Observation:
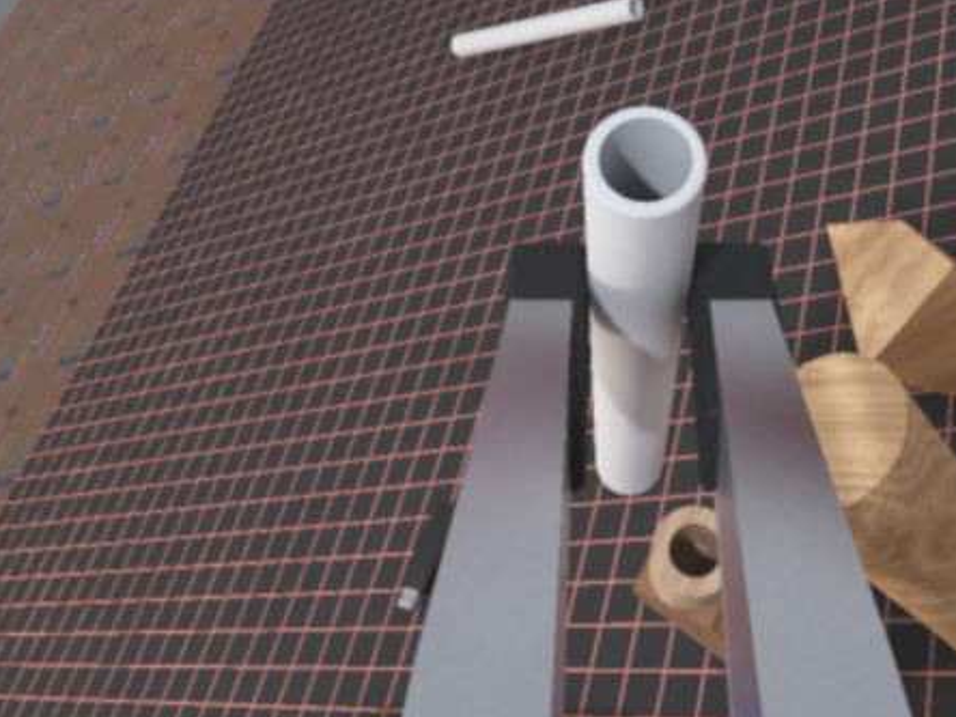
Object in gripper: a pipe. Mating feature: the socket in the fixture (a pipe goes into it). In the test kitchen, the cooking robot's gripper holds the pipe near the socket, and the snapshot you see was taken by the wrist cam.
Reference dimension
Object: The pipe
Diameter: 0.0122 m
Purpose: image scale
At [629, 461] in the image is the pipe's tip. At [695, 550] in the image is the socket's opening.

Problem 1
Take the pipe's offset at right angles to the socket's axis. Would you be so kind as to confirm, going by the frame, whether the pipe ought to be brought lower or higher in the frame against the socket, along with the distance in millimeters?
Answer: Lower, 3.7 mm
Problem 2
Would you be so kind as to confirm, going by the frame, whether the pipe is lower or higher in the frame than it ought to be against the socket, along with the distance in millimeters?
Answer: Higher, 3.7 mm
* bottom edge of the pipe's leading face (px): [629, 494]
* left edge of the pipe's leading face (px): [596, 461]
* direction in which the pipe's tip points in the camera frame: [0.00, 0.45, 0.89]
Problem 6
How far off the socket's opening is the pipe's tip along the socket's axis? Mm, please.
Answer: Can't tell exactly from nearly end-on: about 46 to 80 mm. A look from the side would help.
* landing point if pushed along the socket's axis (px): [625, 534]
